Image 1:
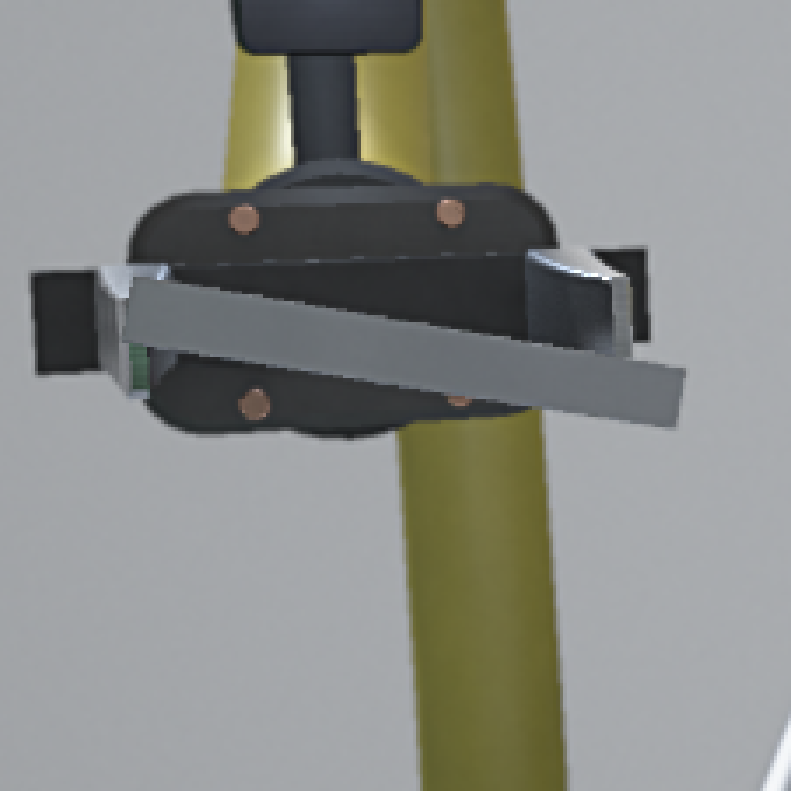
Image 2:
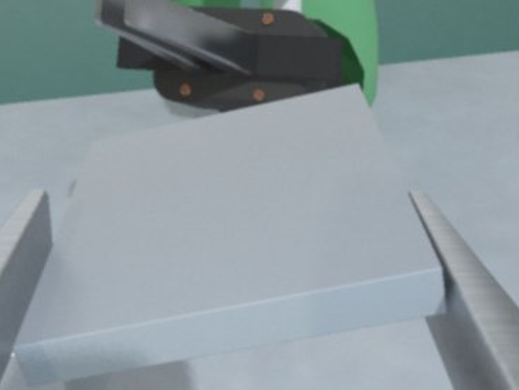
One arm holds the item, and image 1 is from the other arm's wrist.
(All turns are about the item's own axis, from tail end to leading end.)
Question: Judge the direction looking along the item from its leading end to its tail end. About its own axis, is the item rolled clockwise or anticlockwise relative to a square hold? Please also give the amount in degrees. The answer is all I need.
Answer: clockwise, 13°

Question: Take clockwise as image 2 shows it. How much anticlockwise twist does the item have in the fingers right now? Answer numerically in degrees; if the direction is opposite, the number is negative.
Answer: +13

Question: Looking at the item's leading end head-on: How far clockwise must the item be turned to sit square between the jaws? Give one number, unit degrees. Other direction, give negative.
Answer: -13
